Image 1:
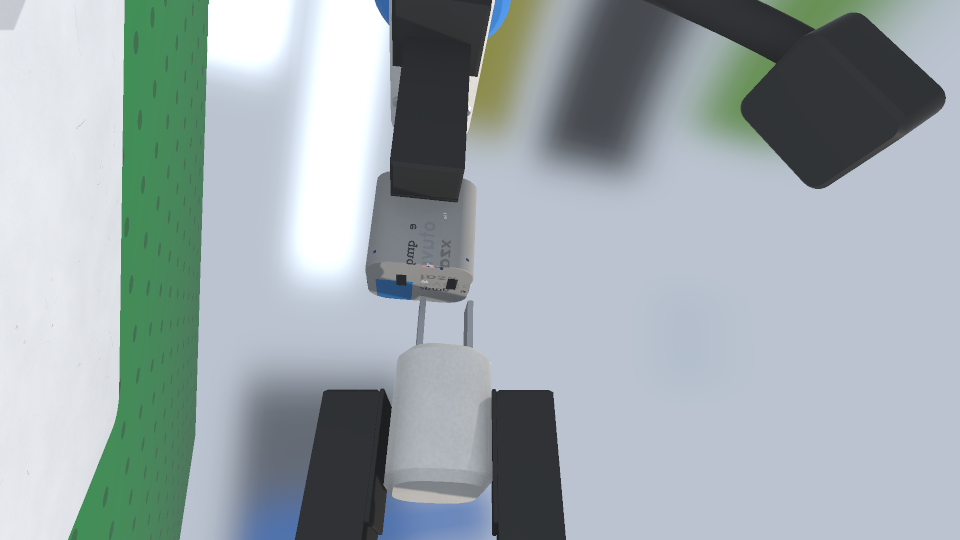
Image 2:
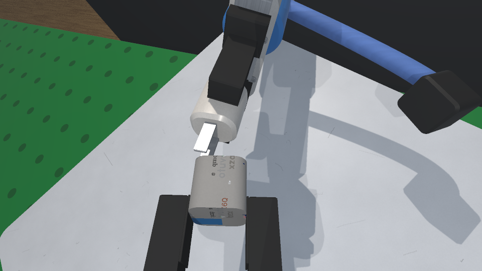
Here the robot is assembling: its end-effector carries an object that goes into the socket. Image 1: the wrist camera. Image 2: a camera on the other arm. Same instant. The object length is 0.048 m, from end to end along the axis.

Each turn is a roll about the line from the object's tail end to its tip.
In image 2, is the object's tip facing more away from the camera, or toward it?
Toward
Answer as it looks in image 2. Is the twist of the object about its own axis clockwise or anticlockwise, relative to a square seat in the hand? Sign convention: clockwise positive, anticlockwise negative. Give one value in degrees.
-11
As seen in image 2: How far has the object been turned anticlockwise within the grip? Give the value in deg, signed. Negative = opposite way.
+11
